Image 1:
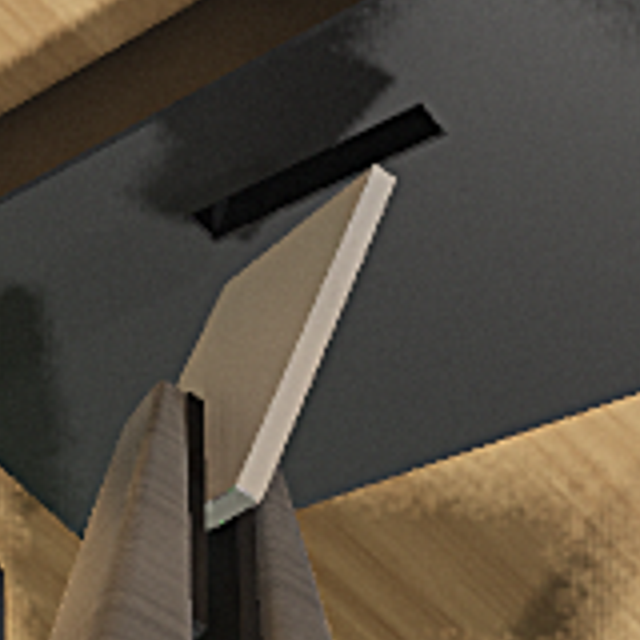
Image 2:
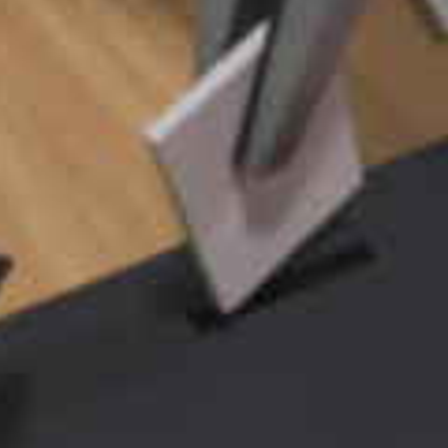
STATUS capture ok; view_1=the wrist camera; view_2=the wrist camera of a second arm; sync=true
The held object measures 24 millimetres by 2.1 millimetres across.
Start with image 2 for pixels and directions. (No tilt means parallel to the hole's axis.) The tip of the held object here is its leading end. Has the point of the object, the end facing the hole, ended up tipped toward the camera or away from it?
Away from it

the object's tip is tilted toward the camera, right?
no

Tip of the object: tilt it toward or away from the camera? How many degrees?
Toward, 5°

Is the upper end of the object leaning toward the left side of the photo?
Yes

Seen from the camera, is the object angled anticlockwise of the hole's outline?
Yes

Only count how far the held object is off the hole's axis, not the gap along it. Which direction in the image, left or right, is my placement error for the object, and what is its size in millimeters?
Right, 0.9 mm
